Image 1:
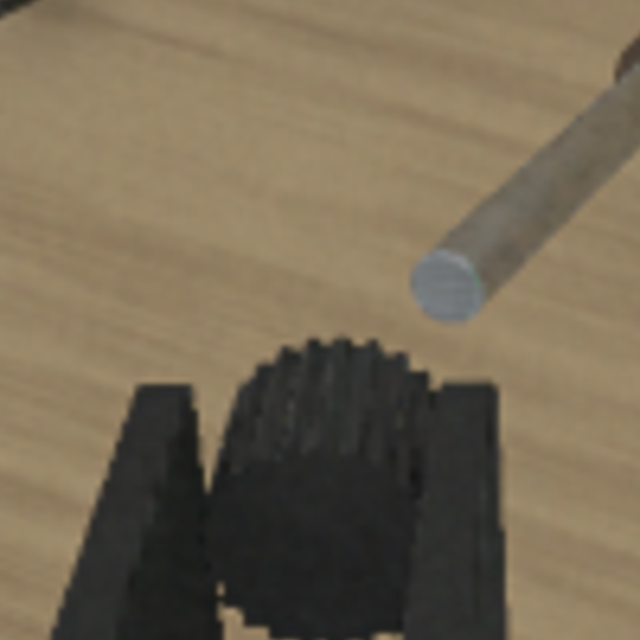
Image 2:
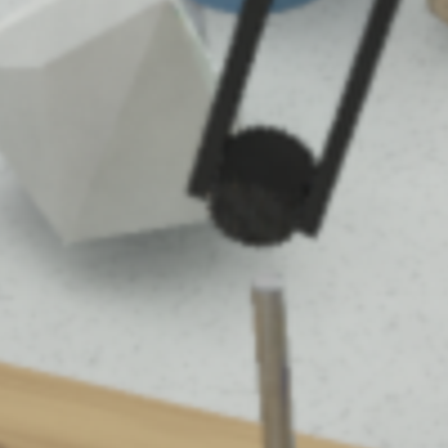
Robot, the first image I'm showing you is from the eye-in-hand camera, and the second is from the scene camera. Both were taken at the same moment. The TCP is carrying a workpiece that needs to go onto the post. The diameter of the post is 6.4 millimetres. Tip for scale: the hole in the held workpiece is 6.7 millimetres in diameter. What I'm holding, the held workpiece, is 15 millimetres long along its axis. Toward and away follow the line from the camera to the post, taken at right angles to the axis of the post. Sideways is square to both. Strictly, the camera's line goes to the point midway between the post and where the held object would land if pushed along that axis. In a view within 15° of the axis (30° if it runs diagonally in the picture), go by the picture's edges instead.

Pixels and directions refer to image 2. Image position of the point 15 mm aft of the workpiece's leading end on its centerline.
[271, 158]
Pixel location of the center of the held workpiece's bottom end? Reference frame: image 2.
[252, 214]
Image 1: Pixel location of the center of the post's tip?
[444, 289]
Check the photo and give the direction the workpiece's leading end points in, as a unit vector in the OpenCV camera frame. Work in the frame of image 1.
[-0.02, -0.57, 0.82]
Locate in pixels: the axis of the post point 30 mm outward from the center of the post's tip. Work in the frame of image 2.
[257, 151]
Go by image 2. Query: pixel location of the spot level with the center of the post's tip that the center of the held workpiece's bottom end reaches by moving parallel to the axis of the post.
[258, 294]
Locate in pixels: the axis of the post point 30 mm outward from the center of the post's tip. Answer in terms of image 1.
[282, 447]
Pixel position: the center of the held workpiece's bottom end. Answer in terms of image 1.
[343, 436]
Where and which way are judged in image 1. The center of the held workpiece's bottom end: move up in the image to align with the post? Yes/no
Yes
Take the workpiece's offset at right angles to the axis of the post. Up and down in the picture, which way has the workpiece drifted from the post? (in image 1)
Down
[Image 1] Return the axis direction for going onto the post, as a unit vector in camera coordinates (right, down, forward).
[0.28, -0.47, 0.84]
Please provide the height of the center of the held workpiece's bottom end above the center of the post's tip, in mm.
18.8 mm
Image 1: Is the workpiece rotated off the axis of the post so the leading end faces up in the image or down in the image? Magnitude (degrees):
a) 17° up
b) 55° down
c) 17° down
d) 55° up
a
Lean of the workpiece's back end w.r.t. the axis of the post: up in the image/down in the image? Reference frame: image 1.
Down
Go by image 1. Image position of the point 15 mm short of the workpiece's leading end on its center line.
[320, 550]
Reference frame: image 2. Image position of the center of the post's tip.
[267, 280]
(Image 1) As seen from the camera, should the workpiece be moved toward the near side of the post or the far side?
near
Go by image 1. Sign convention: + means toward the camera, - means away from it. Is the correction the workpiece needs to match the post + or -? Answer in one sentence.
The correction is +.
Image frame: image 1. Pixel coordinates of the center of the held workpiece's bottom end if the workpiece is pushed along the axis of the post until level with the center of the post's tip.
[438, 339]
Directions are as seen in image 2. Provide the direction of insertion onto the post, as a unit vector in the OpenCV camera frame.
[0.00, 0.75, 0.66]
